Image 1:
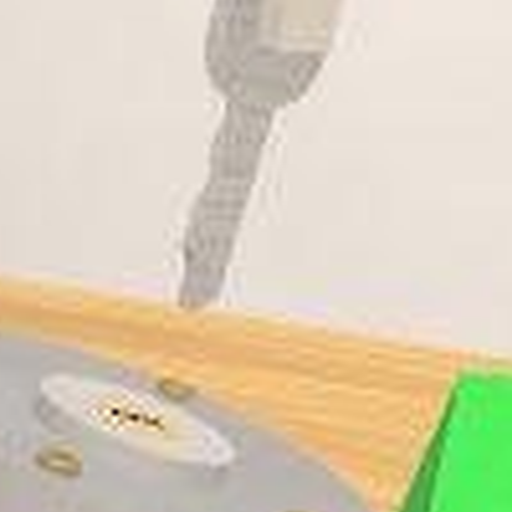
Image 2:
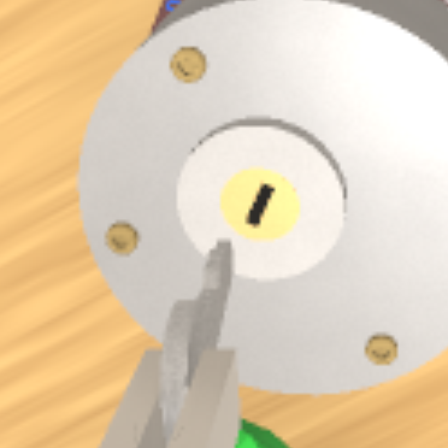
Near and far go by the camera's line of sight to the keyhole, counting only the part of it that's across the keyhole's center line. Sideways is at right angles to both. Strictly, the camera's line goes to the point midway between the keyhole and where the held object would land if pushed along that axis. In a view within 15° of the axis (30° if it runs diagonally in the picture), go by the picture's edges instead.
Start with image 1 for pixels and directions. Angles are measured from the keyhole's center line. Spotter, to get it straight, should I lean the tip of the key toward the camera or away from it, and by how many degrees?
Away from the camera, 2°
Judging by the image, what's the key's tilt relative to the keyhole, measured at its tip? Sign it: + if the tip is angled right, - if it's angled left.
5°
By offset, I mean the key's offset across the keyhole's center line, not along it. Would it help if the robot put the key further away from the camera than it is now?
Yes
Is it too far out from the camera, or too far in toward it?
Too far in toward the camera, 2.5 mm.
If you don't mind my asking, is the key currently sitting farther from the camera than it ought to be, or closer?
closer
